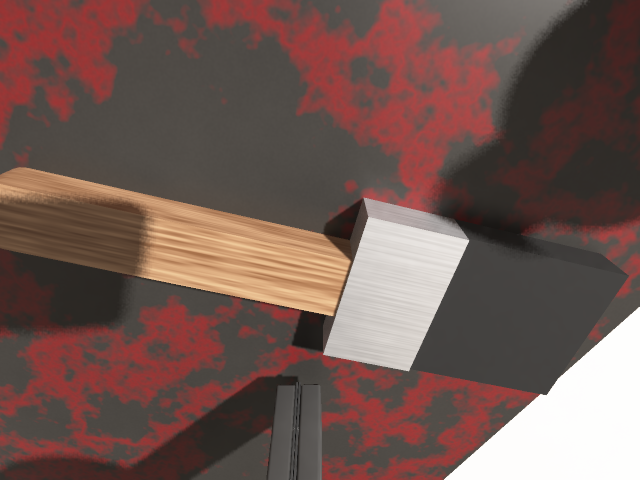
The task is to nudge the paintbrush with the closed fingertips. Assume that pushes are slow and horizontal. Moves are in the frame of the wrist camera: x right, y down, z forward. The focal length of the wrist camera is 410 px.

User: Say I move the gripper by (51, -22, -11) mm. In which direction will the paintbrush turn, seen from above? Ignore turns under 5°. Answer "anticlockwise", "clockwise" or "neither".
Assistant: anticlockwise
